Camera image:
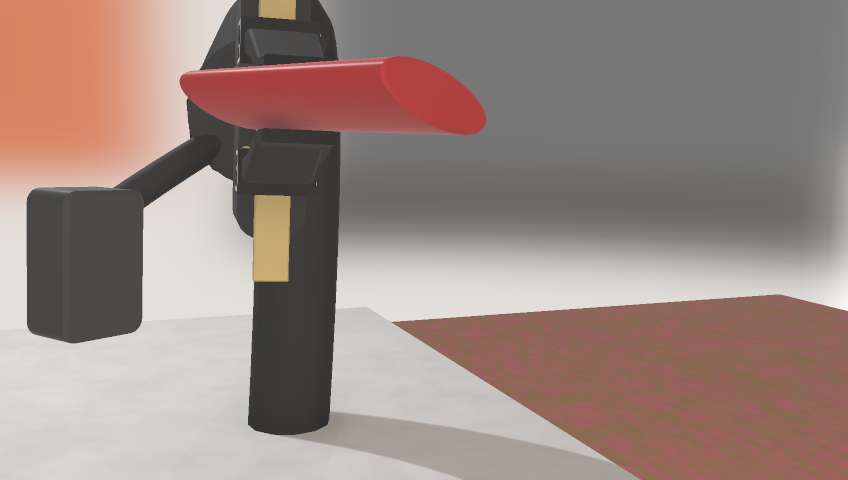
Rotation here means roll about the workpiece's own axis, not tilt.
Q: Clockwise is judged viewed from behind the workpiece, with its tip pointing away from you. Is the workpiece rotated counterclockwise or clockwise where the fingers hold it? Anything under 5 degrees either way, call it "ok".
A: counterclockwise
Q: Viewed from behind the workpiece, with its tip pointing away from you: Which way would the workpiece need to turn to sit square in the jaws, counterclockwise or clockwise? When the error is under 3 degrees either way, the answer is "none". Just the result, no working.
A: clockwise
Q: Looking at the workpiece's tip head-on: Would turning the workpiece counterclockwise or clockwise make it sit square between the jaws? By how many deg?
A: counterclockwise, 17 degrees
